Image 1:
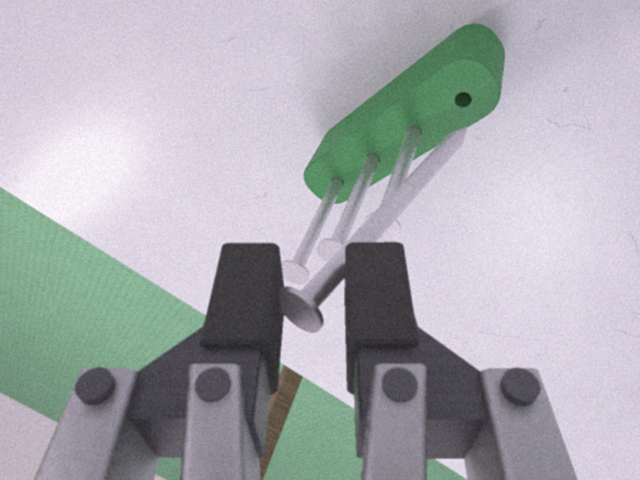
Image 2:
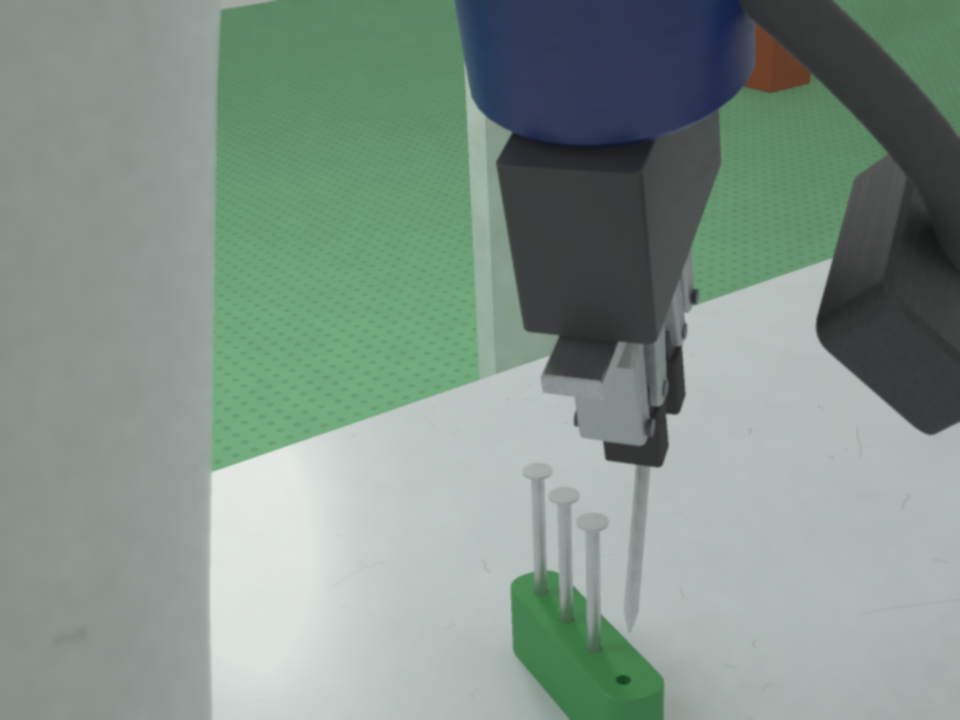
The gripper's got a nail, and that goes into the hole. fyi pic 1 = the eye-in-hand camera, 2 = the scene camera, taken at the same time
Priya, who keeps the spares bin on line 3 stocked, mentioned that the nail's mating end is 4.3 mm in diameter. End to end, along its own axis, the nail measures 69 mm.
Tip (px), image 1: (466,127)
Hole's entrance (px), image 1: (463,99)
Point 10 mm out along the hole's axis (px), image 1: (459,117)
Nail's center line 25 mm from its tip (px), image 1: (419,178)
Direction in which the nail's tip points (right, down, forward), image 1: [0.58, -0.59, 0.56]
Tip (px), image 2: (629,633)
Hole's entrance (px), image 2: (623,679)
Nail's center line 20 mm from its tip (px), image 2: (634,565)
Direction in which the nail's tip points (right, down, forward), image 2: [-0.06, 0.99, 0.14]
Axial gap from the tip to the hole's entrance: 19 mm
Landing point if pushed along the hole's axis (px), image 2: (629,686)
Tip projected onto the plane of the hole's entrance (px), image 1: (473,93)

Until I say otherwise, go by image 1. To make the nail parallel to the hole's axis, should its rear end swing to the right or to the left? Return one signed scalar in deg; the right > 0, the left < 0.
17

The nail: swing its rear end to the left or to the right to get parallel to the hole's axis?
Right

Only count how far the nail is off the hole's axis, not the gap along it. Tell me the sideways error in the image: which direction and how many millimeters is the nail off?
Right, 2 mm

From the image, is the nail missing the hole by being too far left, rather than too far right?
No

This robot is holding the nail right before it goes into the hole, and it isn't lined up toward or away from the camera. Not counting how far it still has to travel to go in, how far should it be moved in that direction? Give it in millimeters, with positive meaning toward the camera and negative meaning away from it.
-2 mm
